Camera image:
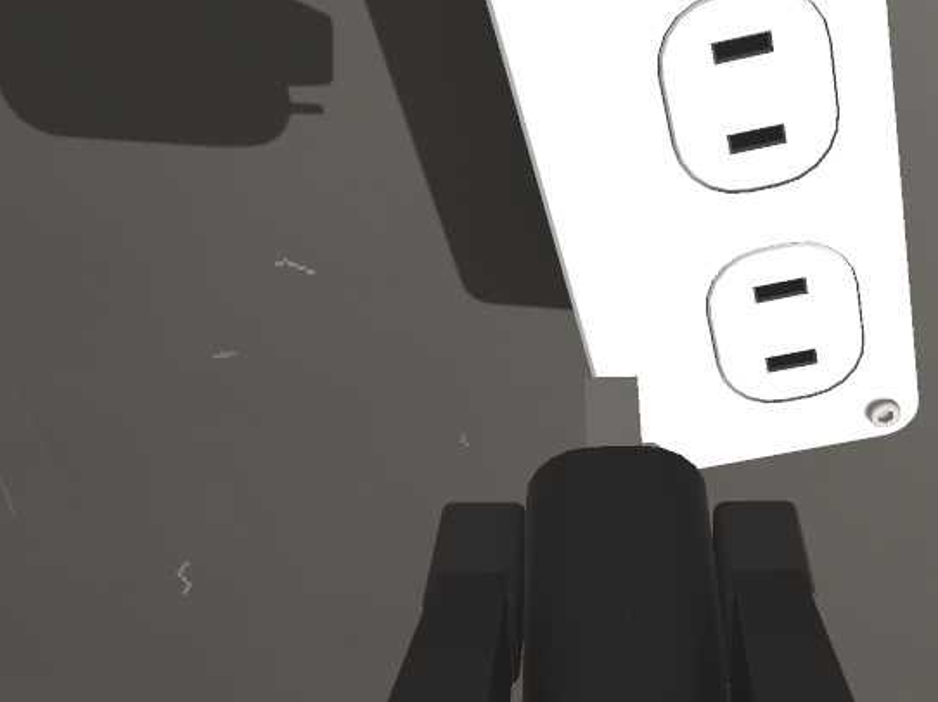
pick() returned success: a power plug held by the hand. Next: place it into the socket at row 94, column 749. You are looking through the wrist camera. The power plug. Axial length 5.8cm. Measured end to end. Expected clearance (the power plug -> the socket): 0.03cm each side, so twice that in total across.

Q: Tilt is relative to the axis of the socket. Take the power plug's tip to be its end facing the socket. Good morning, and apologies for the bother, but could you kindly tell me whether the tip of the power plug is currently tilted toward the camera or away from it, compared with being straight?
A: Toward
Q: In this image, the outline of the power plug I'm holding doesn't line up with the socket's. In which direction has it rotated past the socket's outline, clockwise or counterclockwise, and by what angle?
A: Clockwise, 12.0°.
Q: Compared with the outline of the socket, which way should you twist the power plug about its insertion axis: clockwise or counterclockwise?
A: Twist it counterclockwise.
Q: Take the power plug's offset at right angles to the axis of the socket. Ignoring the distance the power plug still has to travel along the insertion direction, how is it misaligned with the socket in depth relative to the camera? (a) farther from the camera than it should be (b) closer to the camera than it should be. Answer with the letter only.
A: a
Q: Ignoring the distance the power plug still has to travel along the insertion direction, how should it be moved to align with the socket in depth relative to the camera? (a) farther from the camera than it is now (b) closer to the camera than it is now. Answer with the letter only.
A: b
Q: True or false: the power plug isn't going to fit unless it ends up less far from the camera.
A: True
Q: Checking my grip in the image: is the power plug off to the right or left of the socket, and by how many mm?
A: Left, 22 mm
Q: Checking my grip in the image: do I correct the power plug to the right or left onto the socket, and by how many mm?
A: Right, 22 mm
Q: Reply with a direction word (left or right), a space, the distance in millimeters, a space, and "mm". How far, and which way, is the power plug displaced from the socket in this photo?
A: left 22 mm
